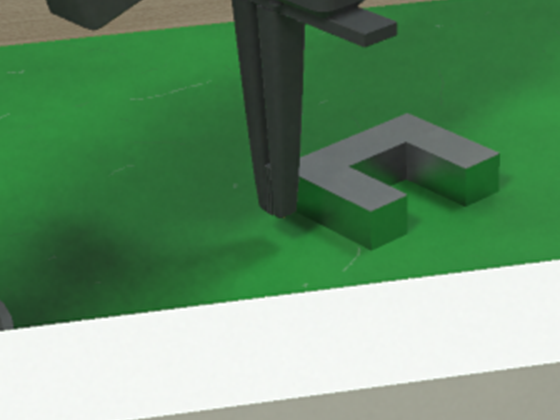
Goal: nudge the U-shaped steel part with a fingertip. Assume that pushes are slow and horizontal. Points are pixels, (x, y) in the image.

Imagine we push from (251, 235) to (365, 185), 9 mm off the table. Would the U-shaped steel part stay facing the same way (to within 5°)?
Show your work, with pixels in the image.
In the image, it goes mostly right.
The center of mass is at (383, 175).
The push's line passes through the center of mass.
Pushing right, through the center of mass, slides it with almost no turn.
Answer: Yes.
